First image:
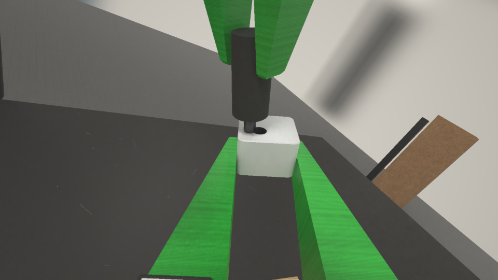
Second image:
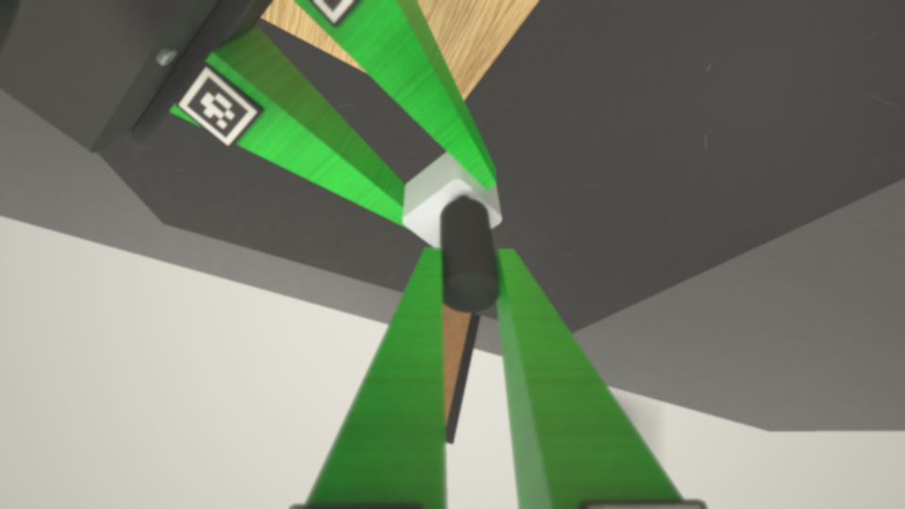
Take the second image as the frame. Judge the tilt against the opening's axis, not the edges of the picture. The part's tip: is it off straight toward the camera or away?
Away, by 3°.
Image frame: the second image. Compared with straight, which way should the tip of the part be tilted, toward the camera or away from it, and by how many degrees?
Toward the camera, 3°
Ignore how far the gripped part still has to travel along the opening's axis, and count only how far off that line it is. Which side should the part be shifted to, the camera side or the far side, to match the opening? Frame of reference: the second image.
The far side, 3 mm.
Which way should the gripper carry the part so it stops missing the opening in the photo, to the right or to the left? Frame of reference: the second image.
It should carry it to the left.
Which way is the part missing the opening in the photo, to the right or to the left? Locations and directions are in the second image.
It's missing it to the right.
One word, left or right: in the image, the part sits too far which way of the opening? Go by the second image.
right
